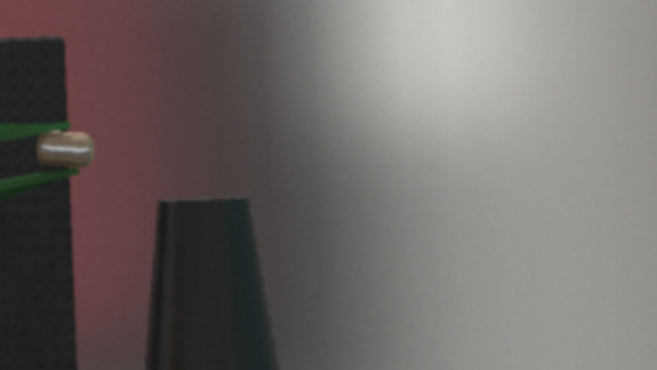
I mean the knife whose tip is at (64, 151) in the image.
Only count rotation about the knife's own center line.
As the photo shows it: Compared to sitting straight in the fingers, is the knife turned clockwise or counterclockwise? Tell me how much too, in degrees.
clockwise, 14°
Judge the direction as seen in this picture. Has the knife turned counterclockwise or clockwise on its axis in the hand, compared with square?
clockwise
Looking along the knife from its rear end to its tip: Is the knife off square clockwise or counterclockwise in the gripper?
counterclockwise
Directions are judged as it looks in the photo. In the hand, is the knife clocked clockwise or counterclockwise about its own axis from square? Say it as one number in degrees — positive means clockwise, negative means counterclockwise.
14
